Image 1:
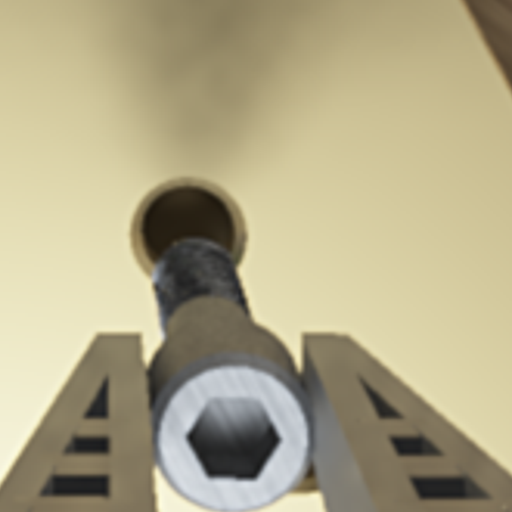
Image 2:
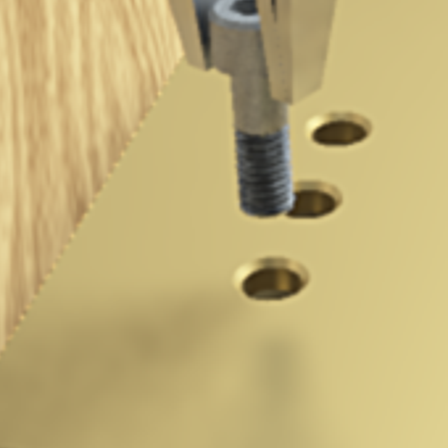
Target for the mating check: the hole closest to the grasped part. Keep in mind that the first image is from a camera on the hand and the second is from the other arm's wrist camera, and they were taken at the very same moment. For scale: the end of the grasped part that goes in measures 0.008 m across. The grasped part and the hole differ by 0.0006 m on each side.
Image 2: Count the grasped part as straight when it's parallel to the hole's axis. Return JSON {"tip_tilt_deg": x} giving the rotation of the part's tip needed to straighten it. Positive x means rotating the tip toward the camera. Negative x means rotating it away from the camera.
{"tip_tilt_deg": -3.4}
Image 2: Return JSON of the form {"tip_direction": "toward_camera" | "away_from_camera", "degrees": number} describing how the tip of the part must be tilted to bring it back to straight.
{"tip_direction": "away_from_camera", "degrees": 3.4}
